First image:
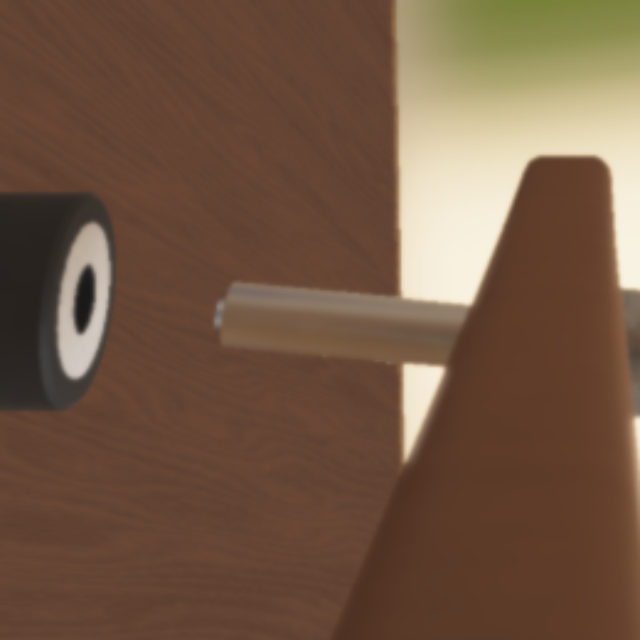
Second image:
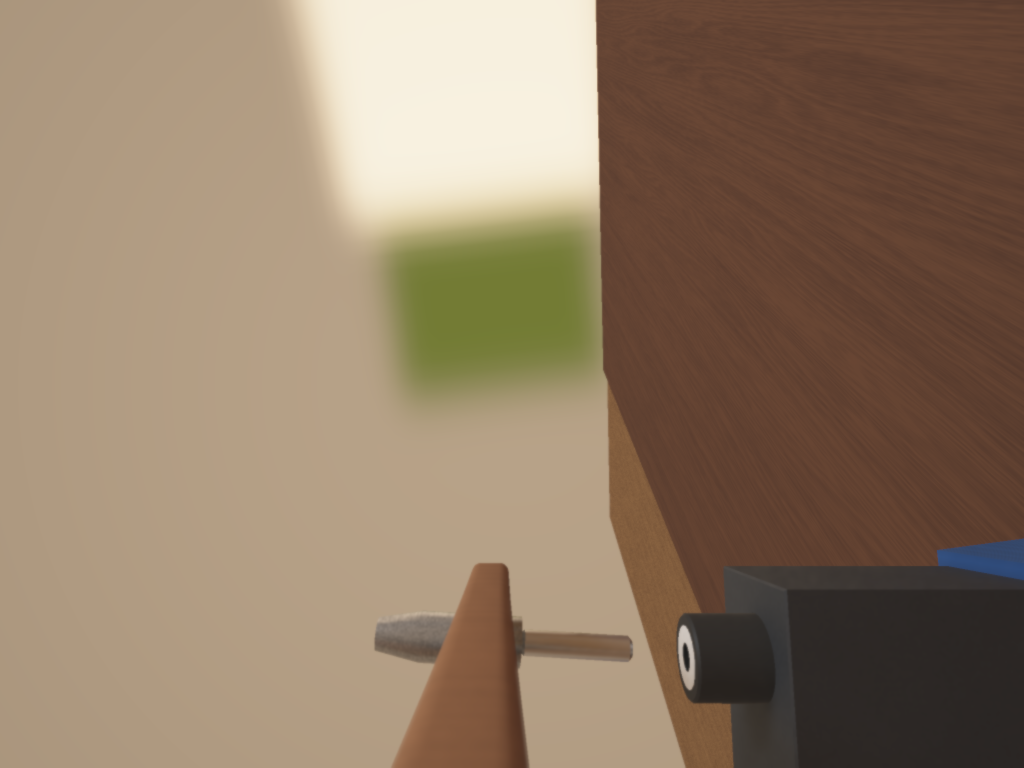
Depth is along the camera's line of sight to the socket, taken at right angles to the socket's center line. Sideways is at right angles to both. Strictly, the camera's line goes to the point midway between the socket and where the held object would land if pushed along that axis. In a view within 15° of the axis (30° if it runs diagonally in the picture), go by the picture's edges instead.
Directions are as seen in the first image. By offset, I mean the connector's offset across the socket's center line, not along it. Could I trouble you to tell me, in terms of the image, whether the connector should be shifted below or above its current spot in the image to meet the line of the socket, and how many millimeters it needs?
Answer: Above, 0.8 mm
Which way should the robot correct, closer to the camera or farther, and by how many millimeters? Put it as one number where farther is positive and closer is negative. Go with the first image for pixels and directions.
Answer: -0.8 mm
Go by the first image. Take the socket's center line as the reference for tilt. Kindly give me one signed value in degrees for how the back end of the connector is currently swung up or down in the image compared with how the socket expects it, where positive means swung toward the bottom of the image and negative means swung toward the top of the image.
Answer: +5°
